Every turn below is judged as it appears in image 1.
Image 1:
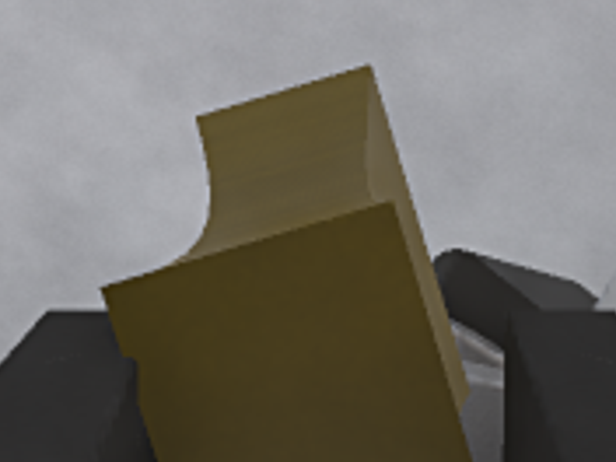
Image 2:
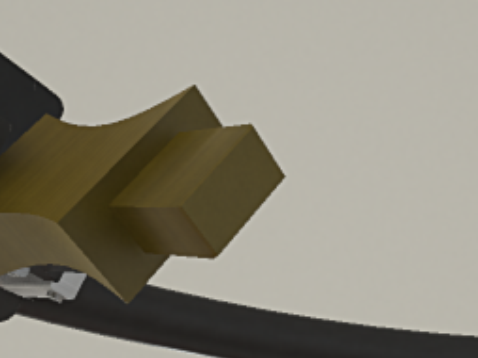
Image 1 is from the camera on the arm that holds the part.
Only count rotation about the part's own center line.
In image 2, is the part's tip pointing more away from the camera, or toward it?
Toward
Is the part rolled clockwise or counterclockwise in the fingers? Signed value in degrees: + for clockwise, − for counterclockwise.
-17
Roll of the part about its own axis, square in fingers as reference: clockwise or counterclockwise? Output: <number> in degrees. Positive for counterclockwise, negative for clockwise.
+17
